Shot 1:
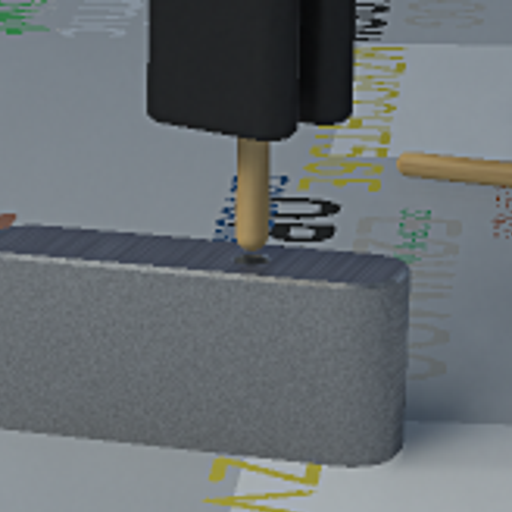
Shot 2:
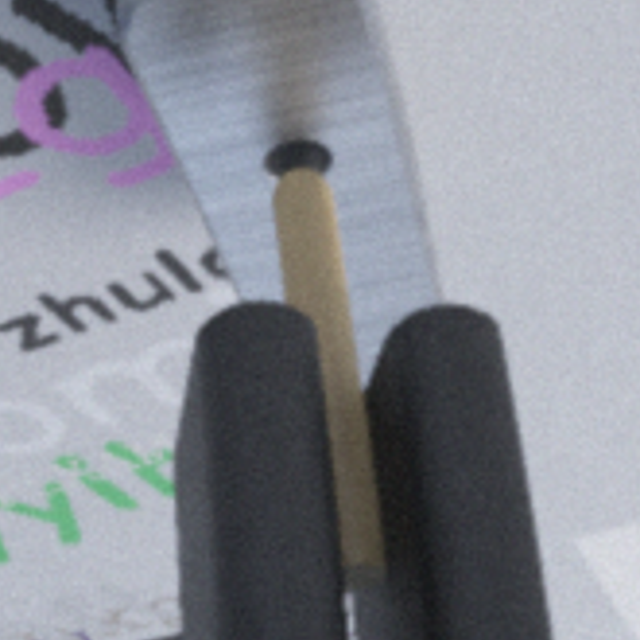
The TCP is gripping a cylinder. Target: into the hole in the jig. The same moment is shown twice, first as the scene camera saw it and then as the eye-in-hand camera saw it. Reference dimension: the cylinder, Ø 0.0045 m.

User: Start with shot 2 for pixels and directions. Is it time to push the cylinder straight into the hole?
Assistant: Yes. It's lined up and straight, so push it straight in.
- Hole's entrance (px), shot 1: (251, 259)
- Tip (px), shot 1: (252, 250)
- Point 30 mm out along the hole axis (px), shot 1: (256, 36)
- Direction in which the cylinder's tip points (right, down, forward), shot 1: [0.02, 0.91, 0.41]
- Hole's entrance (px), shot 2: (297, 162)
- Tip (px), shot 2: (299, 176)
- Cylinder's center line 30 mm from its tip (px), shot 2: (348, 558)
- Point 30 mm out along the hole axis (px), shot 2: (345, 539)
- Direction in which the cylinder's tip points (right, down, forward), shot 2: [-0.01, -0.89, 0.47]
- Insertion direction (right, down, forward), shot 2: [0.00, -0.89, 0.47]
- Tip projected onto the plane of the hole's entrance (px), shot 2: (297, 162)
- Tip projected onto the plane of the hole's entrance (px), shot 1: (251, 259)
